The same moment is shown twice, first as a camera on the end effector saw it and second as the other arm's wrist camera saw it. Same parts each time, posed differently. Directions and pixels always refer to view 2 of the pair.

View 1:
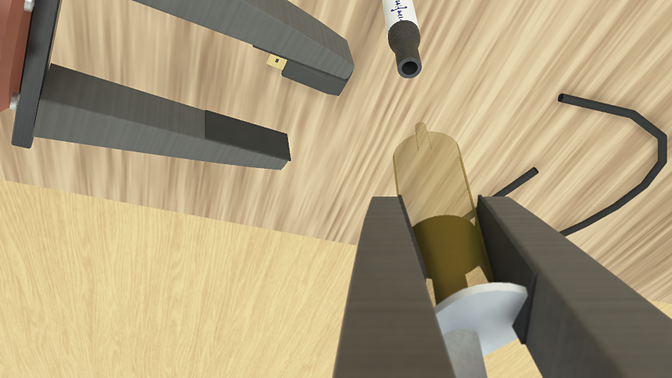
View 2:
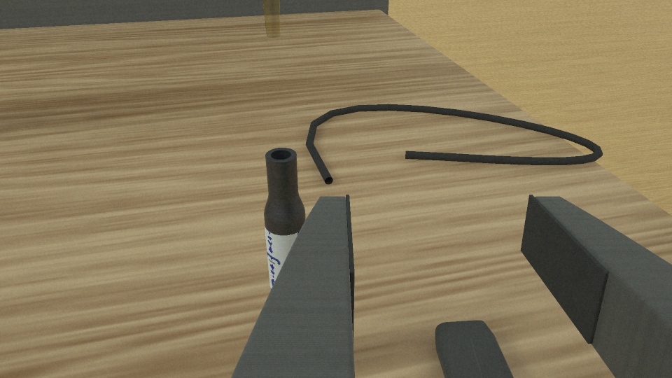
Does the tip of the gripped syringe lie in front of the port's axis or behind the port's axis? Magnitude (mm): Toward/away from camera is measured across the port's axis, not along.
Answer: 0.0 mm

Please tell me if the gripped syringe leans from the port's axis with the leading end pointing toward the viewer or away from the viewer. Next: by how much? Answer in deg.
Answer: 0°

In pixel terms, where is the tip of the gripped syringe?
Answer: (273, 35)

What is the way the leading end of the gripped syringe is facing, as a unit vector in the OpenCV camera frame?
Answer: [0.00, 0.85, 0.53]

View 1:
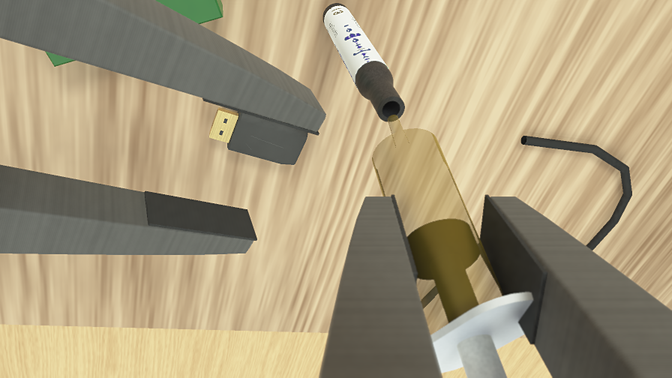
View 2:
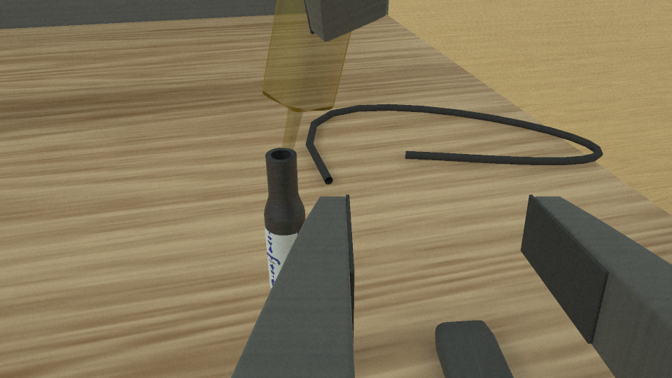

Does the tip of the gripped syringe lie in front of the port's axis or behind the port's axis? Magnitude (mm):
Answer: 1.0 mm behind

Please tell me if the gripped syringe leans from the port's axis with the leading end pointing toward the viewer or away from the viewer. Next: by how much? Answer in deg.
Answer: 6° toward

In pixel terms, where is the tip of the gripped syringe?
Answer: (288, 147)

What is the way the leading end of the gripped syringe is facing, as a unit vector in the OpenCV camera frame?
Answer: [-0.23, 0.89, 0.40]
